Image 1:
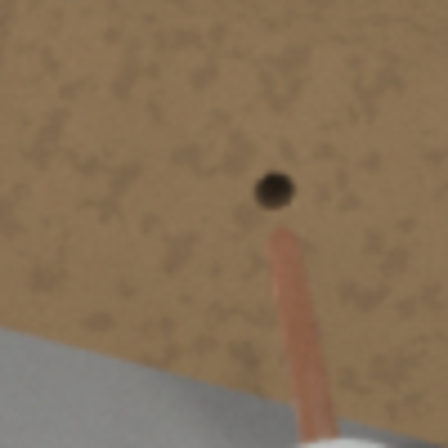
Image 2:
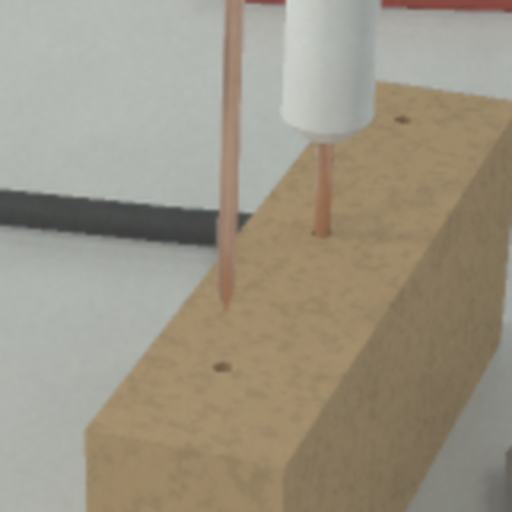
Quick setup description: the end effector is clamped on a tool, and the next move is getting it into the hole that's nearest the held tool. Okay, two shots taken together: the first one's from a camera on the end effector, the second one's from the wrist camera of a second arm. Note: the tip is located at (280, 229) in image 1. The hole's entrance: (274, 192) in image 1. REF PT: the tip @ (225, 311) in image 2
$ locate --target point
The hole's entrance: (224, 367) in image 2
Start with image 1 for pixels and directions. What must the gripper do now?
It's lined up and straight, so push it straight in.
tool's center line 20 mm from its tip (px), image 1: (305, 364)
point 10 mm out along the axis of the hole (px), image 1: (285, 252)
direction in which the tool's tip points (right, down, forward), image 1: [0.01, -0.40, 0.92]
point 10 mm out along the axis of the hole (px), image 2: (226, 277)
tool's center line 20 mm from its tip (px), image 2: (230, 123)
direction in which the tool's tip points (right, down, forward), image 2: [0.01, 0.84, 0.55]
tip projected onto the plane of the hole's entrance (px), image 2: (223, 367)
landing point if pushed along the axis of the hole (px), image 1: (273, 192)
